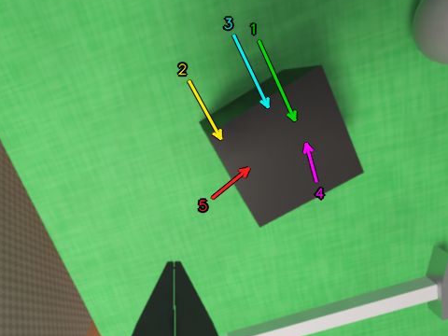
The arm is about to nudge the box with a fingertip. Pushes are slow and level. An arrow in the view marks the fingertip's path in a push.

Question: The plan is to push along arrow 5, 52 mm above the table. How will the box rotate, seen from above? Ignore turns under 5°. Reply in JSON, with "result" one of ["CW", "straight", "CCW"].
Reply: {"result": "straight"}
